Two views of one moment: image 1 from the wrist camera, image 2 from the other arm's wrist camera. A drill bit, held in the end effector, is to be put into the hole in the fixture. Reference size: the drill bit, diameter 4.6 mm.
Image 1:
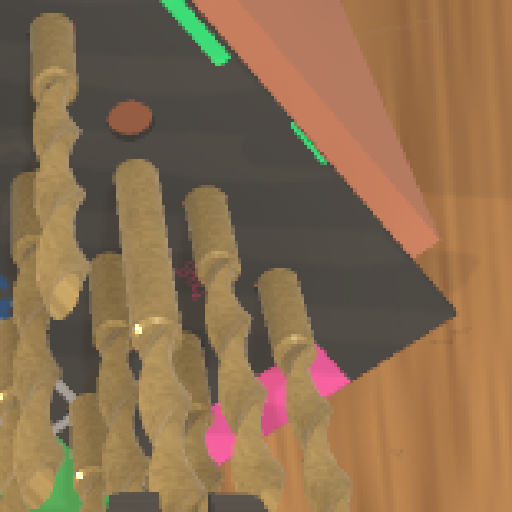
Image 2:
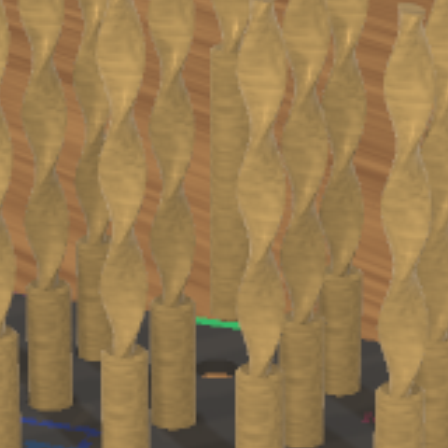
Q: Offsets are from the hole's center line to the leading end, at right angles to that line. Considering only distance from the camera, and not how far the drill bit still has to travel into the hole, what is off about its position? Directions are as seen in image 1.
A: It is too far from the camera

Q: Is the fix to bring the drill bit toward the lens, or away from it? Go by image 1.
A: Toward the lens, 2.6 mm.

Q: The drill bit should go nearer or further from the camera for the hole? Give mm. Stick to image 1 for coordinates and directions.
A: Nearer, 2.6 mm.
